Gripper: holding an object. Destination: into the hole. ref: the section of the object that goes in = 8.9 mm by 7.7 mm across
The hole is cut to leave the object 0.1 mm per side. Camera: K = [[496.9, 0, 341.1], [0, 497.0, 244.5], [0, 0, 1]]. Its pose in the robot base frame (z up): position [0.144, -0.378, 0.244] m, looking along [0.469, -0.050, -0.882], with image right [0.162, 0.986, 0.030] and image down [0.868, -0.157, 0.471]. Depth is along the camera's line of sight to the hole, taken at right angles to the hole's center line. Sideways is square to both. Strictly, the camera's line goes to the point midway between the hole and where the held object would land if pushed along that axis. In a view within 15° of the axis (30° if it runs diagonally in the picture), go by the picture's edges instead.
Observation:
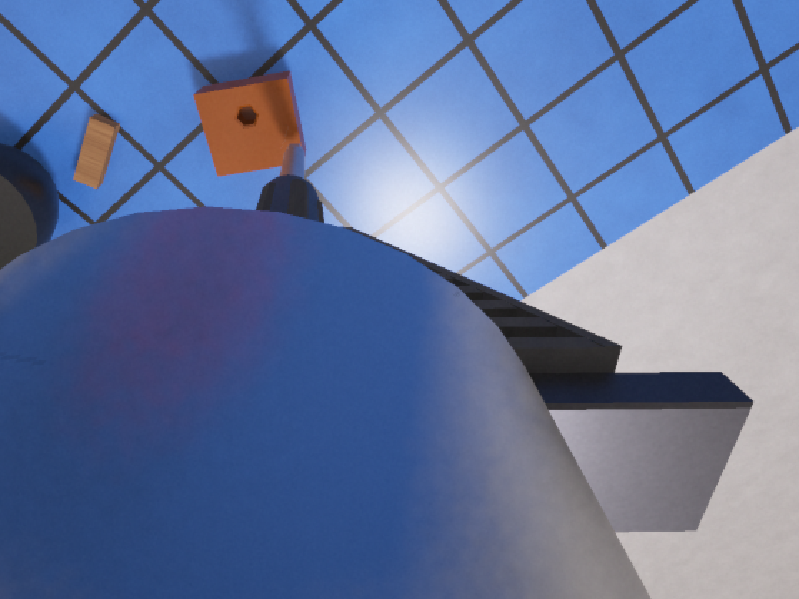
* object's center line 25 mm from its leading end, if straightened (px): (291, 171)
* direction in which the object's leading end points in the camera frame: [-0.07, -0.36, 0.93]
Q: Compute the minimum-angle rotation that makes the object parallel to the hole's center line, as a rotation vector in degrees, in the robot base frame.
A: [3, 6, 0]
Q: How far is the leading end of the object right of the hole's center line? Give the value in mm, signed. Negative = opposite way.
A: 25
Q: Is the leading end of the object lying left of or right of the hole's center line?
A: right
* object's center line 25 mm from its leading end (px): (293, 164)
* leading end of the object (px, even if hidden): (294, 152)
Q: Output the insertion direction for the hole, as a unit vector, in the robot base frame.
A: [0.00, 0.00, -1.00]
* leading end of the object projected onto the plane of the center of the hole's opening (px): (296, 144)
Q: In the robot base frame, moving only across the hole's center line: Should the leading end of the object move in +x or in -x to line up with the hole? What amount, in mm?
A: -x, 16 mm
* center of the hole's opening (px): (246, 116)
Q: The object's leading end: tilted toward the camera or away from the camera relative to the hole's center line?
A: away
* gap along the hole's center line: 11 mm
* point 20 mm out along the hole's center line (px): (239, 128)
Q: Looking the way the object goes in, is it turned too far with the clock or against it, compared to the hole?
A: With it
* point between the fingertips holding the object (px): (285, 264)
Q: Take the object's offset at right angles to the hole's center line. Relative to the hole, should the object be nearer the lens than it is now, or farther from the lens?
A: Nearer
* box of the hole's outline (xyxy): [236, 106, 256, 125]
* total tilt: 7°
